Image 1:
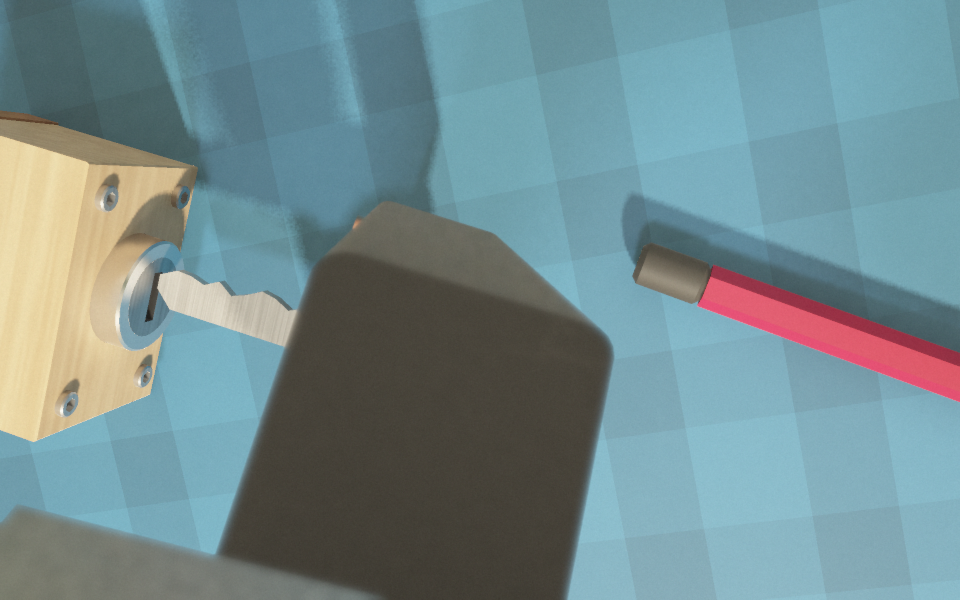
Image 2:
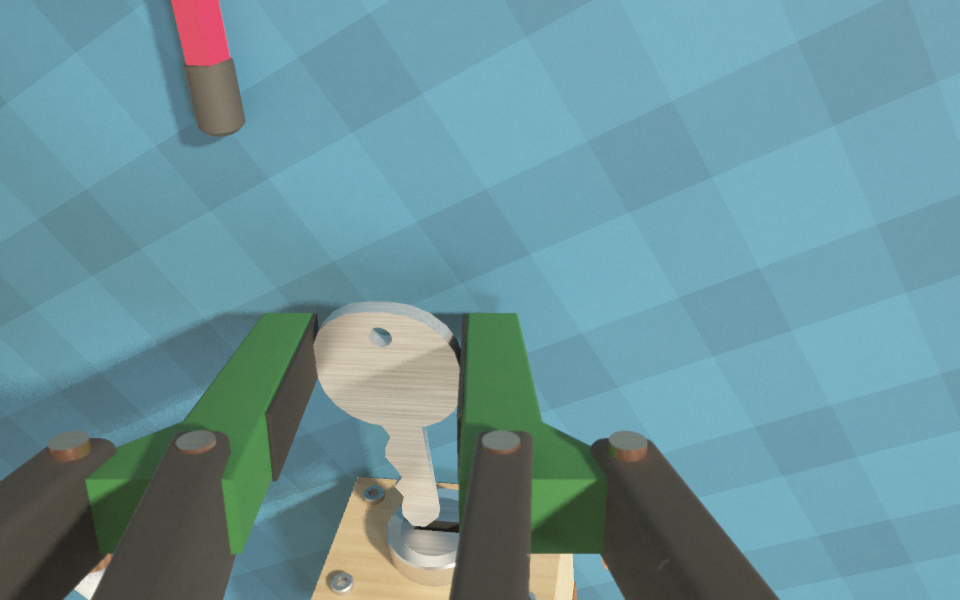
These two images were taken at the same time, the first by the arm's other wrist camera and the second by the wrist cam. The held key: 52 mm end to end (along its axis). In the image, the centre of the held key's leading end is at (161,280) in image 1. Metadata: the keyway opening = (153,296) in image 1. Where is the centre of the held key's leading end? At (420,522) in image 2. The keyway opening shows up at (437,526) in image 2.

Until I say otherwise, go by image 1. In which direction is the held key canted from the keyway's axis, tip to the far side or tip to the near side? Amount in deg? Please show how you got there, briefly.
If it were straight, the held key would be seen about 62° from end-on
It's seen about 62° from end-on
Its rear end leans 62 - 62 = 0°
Answer: 0°
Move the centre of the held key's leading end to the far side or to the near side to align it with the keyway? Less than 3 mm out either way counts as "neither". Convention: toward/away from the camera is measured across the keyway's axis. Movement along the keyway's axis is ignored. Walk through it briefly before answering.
Image 1: tip at (161,280), keyway at (153,296)
Image 2: tip at (420,522), keyway at (437,526)
Let g be the gap along the axis, d the offset away from image 1's camera, and s the offset downward in image 1
s ≈ -3.1 mm
In image 1 it looks 0.4 mm out along the axis: 0.88 g + 0.47 d + 0.01 s = 0.4
In image 2 it looks -3.2 mm across the axis (right is positive): 0.59 d + 0.8 s = -3.2
Solving: g = 1.1 mm, d = -1.2 mm
Answer: neither
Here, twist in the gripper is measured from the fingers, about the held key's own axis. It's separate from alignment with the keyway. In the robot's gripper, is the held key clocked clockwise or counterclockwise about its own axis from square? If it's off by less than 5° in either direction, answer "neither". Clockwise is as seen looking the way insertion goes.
clockwise
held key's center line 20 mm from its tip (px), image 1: (266,314)
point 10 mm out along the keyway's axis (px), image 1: (205,313)
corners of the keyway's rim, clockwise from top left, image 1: (154,273), (162,271), (152,320), (144,322)
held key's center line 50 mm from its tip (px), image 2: (379,317)
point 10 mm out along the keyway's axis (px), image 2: (431,491)
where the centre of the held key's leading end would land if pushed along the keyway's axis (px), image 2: (420,525)
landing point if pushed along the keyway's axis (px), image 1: (156,278)
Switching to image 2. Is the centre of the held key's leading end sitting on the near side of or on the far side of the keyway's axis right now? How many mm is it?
far side, 1.0 mm
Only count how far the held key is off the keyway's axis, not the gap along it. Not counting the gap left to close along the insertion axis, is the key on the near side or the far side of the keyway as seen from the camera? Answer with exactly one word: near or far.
far
